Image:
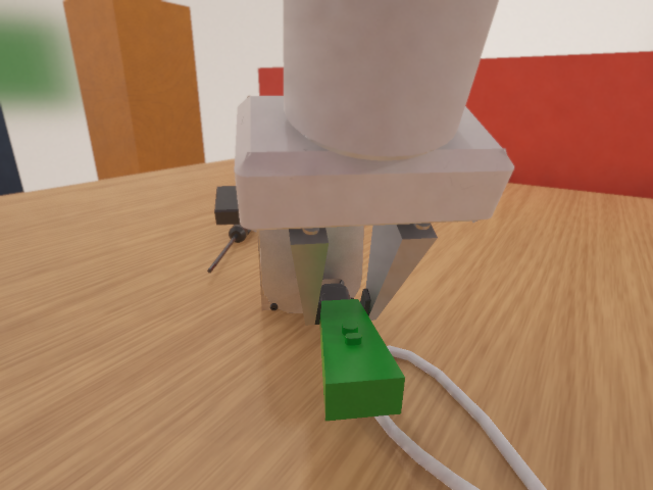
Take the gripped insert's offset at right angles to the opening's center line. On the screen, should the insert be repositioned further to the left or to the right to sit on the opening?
It should be repositioned further to the left.
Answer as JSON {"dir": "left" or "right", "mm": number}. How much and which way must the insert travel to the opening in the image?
{"dir": "left", "mm": 1.3}
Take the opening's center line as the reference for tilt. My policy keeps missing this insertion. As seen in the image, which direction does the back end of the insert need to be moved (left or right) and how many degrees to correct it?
Right, 2 degrees
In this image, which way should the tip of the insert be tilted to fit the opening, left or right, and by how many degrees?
Left, 2 degrees
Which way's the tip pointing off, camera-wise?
Toward the camera.
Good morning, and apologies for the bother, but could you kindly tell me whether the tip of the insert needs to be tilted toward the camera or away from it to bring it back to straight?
Away
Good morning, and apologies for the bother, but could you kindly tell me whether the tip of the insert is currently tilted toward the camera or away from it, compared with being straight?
Toward
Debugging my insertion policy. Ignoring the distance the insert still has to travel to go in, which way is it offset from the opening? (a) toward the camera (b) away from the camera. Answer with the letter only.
a
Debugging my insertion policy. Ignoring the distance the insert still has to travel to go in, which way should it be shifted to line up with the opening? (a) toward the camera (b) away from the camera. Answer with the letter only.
b
